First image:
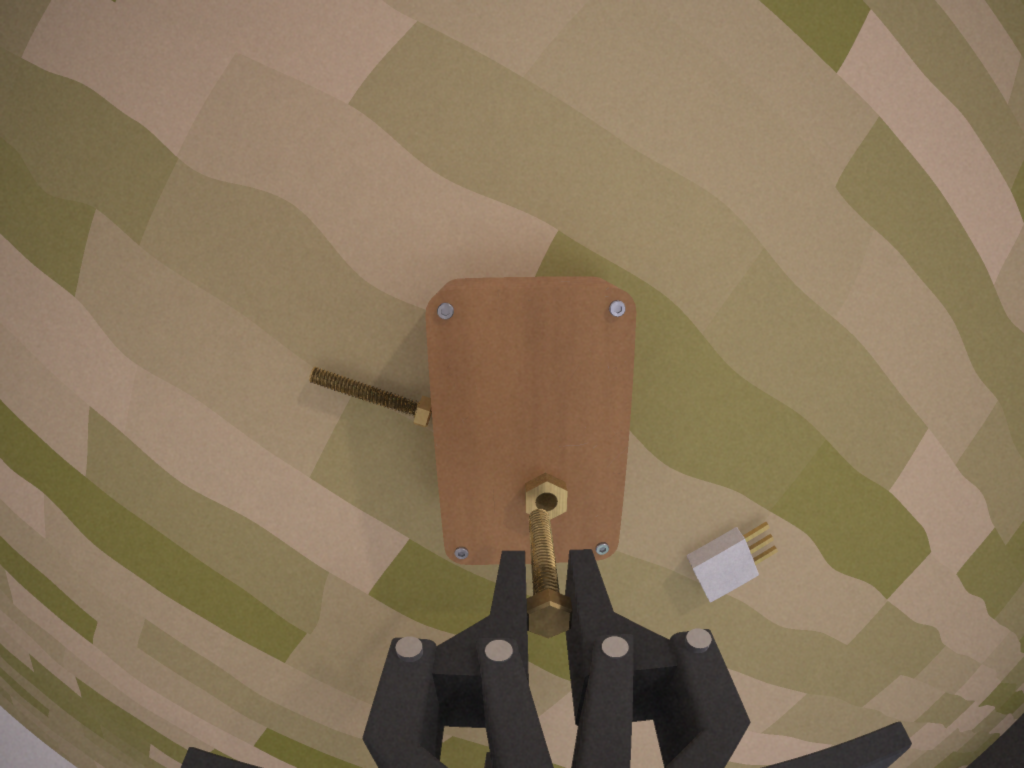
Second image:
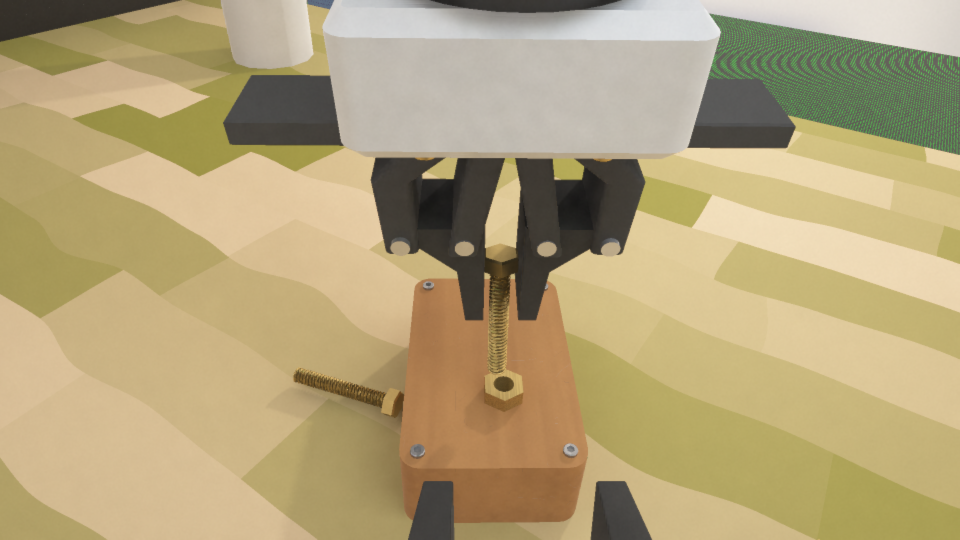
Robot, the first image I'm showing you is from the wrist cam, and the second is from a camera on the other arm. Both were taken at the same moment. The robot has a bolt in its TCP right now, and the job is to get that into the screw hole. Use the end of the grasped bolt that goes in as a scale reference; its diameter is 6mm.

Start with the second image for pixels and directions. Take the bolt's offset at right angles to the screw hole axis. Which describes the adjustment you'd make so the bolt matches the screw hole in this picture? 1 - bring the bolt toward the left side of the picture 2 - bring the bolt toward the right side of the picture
2
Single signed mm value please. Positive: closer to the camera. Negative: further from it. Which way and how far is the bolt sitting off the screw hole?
0.6
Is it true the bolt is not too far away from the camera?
Yes
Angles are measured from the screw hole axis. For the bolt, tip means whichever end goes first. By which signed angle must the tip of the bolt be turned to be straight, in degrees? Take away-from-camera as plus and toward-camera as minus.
+3°
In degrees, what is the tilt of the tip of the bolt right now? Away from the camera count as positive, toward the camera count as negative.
-3°
